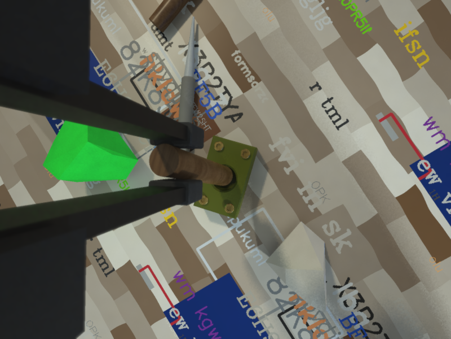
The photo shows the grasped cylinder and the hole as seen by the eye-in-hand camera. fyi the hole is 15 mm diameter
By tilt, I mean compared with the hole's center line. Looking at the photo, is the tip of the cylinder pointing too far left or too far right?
It's pointing too far right.
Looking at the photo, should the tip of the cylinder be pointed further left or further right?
It should be pointed further left.
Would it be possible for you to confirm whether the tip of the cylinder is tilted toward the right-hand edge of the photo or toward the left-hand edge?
It is tilted toward the right-hand edge.
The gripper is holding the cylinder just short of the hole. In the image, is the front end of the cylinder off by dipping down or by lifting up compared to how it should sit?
down
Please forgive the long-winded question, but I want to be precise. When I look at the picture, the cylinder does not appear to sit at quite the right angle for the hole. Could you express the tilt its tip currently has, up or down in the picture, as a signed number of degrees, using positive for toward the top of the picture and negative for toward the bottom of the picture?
-6°
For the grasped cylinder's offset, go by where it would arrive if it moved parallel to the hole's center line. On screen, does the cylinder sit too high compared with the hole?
Yes
